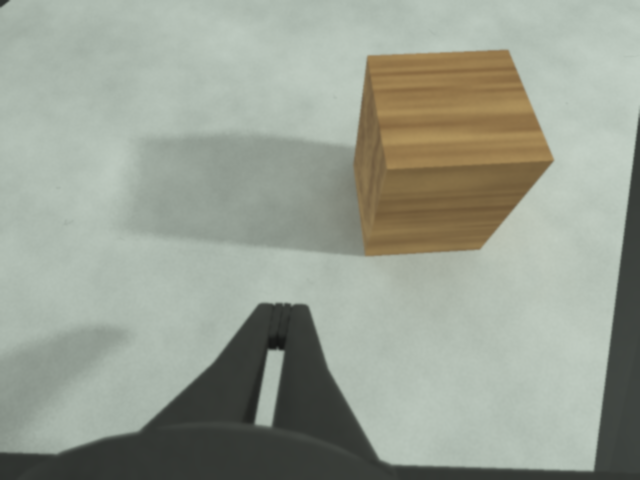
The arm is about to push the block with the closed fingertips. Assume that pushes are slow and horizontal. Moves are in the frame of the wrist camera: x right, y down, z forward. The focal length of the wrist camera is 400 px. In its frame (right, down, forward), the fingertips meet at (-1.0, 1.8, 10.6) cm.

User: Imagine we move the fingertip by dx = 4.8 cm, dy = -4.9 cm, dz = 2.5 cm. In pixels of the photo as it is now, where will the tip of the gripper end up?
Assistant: (438, 146)

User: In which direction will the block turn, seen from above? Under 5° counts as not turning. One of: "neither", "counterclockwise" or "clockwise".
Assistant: neither
